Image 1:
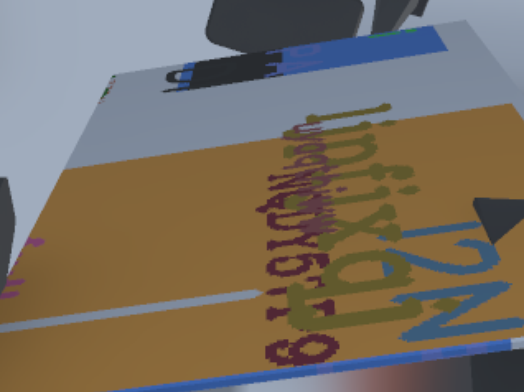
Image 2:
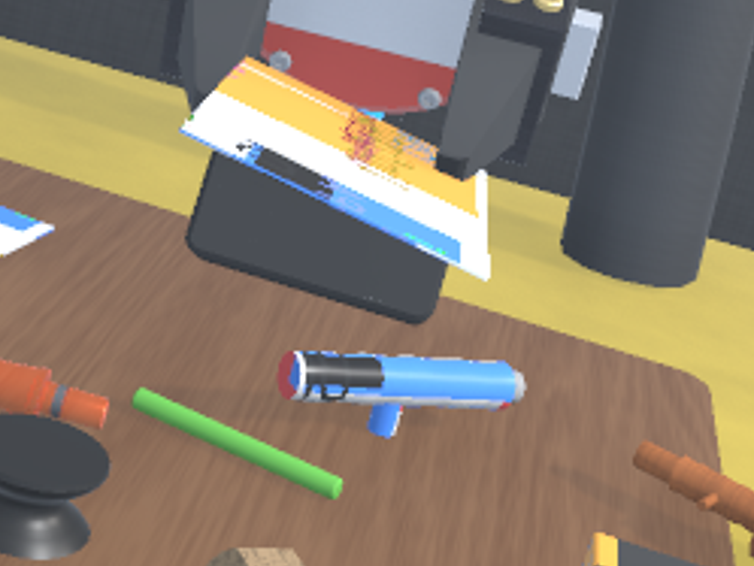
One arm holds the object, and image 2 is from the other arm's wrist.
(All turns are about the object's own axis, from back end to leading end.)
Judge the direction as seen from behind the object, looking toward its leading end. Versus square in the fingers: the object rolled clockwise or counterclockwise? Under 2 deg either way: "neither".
counterclockwise

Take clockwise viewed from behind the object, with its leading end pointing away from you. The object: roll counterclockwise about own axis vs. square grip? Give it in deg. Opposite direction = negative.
+12

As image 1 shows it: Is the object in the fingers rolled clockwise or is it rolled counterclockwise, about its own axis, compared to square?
counterclockwise
